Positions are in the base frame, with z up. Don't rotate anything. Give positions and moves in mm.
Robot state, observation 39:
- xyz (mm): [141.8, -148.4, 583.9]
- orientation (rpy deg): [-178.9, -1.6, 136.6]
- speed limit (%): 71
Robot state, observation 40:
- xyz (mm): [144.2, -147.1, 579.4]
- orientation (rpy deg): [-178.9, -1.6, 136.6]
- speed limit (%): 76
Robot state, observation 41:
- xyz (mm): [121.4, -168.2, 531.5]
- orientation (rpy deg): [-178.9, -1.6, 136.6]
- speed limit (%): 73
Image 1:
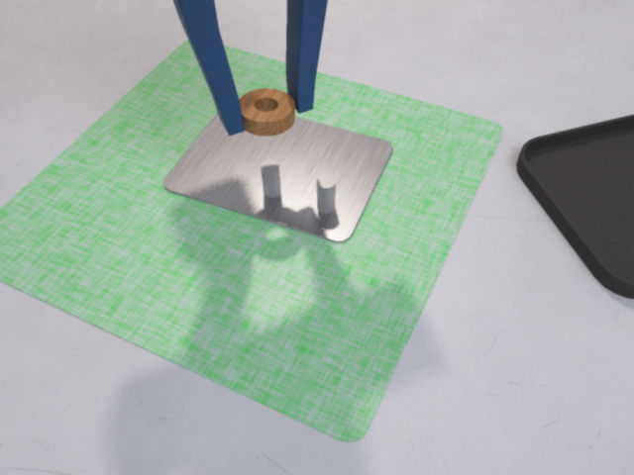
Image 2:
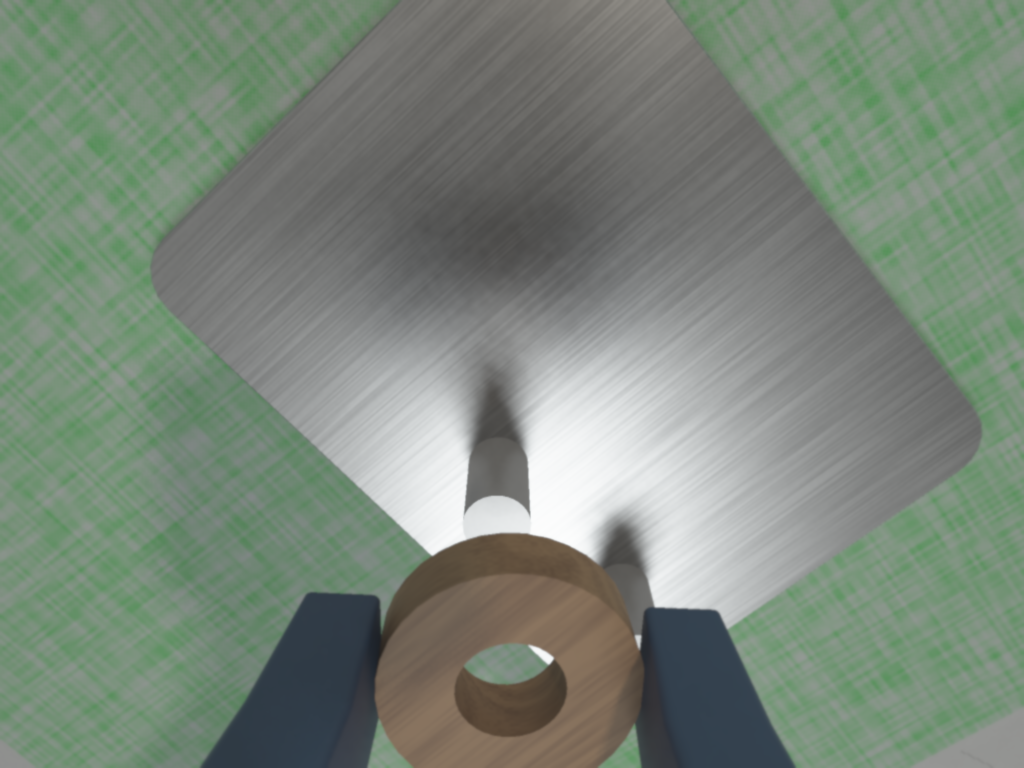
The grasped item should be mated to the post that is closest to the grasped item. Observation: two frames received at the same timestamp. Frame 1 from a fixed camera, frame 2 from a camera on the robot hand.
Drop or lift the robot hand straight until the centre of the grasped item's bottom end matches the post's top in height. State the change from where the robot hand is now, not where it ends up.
[0.0, 0.0, -33.7]
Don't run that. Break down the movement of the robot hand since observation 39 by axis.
[-20.4, -19.8, -52.4]
